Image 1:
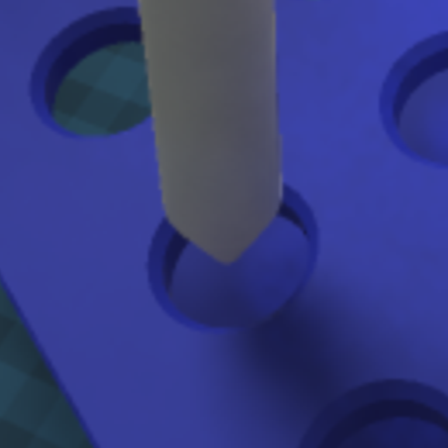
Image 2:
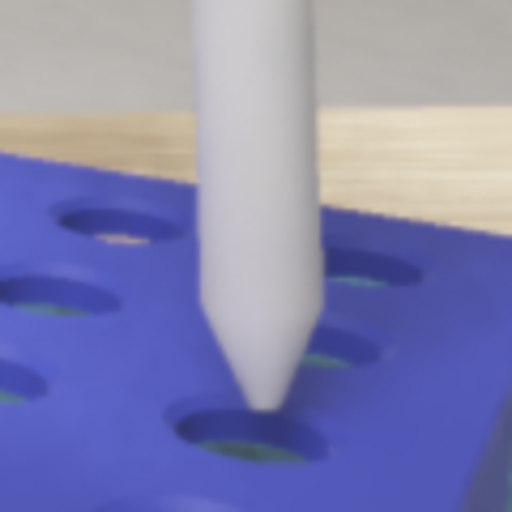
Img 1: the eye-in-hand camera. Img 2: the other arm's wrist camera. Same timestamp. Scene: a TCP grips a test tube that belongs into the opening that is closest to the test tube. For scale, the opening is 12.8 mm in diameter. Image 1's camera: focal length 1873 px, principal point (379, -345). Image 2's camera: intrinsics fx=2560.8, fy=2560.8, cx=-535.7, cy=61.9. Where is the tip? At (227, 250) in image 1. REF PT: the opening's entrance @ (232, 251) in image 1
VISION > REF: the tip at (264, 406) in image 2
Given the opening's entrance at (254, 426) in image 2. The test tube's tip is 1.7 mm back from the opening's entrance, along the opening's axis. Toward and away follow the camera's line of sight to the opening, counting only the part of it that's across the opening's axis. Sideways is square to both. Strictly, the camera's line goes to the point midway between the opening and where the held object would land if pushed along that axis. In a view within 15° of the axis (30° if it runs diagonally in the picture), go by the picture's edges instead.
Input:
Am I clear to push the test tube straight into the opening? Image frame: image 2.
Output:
No. Tilt the test tube's top 7.4° to the right and 7.2° nearer to the camera, pivoting on its tip. Then slide it straight in.
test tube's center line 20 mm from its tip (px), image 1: (215, 110)
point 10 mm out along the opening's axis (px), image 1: (205, 185)
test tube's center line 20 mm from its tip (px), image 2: (257, 170)
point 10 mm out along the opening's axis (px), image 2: (266, 315)
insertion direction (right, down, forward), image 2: [-0.02, 0.96, 0.27]
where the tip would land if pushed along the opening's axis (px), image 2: (262, 425)
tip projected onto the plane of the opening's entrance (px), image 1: (231, 261)

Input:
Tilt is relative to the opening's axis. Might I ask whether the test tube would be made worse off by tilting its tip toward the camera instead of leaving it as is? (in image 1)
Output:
No

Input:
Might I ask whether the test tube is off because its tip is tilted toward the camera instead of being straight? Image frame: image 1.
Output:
No
